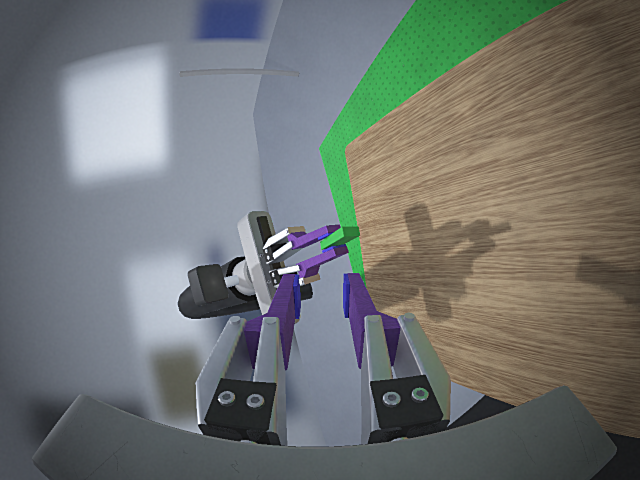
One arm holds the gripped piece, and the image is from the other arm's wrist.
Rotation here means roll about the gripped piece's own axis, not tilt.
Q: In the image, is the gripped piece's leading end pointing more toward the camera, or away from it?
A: toward
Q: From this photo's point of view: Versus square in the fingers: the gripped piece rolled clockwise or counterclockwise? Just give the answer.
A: clockwise
